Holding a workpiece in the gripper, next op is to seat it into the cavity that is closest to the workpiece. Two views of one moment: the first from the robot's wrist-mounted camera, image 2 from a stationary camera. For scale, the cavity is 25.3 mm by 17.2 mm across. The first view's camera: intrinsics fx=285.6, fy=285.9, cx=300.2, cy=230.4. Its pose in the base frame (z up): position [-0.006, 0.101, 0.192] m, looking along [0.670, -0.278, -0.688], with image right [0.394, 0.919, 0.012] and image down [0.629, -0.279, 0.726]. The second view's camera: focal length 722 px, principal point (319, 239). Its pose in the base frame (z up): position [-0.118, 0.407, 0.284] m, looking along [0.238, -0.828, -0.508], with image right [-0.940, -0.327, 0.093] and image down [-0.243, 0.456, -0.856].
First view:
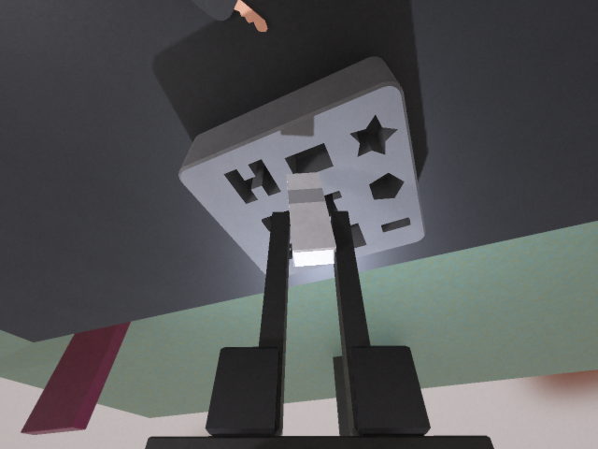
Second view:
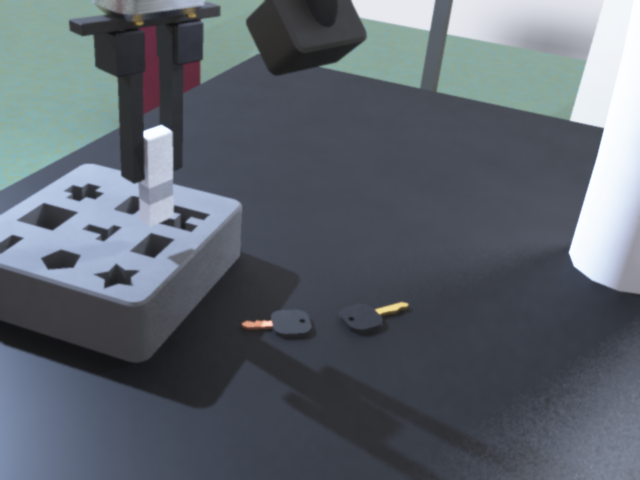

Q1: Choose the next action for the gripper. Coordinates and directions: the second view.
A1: Tilt the workpiece's rear end 6° away from the viewer, pivoting on its leading end. Twist it 22° anticlockwise, as seen from its rear end. Shift the workpiece 3.1 mm to the left and 3.2 mm toward the viewer. Then slide it straight in.
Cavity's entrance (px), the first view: (309, 162)
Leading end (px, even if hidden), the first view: (302, 180)
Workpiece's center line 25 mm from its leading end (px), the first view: (306, 206)
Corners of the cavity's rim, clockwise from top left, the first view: (284, 158), (324, 142), (333, 166), (296, 179)
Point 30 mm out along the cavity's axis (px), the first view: (311, 193)
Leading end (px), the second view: (156, 219)
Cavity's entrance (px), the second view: (152, 245)
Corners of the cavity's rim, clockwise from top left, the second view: (129, 251), (150, 232), (174, 239), (154, 258)
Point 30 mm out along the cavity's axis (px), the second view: (151, 202)
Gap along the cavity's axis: 16.9 mm
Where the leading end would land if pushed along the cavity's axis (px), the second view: (157, 242)
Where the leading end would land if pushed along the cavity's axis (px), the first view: (302, 163)
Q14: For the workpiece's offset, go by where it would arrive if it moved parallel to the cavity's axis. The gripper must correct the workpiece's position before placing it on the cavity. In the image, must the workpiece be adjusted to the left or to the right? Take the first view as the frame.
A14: To the right
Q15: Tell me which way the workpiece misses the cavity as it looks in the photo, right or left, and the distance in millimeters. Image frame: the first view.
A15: Left, 4.4 millimeters
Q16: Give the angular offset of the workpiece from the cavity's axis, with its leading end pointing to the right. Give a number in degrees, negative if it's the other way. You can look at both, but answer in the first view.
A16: -4
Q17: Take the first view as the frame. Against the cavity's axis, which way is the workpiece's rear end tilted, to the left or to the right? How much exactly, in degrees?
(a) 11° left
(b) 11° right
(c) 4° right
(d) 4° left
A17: c
